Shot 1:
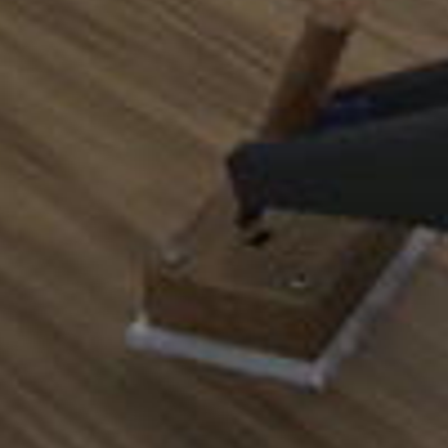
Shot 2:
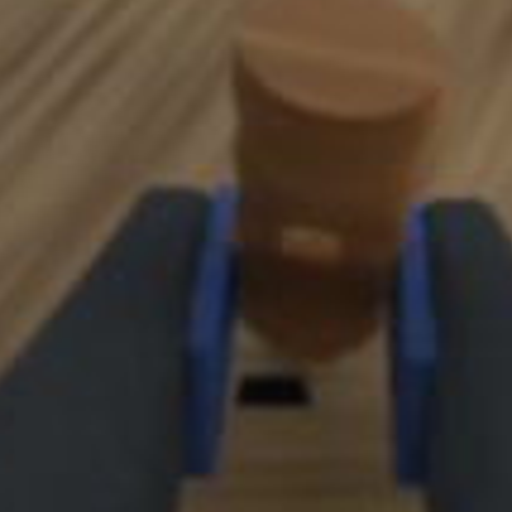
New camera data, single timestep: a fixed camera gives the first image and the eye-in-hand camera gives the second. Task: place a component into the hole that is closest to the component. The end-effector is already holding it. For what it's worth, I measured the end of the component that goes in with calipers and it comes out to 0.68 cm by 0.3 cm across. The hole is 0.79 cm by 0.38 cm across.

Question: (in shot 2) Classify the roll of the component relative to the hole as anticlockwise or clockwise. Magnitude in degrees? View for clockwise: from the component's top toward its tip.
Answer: 14.5 degrees clockwise
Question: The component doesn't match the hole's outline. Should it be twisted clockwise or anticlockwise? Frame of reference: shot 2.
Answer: anticlockwise
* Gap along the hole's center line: 0.9 mm
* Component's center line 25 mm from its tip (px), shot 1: (279,143)
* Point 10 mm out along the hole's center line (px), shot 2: (273,331)
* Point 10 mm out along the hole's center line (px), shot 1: (260,201)
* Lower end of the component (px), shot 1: (246,222)
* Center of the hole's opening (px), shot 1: (261,238)
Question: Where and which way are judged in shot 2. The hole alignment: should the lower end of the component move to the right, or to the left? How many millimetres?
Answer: 3.1 mm left
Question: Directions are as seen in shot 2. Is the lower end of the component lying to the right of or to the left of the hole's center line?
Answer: Right
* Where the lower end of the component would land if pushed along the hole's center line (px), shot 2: (303,348)
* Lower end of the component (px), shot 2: (303,343)
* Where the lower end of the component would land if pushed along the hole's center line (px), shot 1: (246,226)
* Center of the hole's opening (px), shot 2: (272,391)
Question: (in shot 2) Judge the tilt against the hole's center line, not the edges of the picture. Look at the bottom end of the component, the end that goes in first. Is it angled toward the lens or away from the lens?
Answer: away
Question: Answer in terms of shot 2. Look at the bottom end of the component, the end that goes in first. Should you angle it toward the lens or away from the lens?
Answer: toward
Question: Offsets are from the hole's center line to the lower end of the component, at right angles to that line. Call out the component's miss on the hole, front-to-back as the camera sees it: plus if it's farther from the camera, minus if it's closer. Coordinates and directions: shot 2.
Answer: +5.7 mm
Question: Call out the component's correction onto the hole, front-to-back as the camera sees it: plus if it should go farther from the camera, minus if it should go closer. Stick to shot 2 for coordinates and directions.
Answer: -5.7 mm
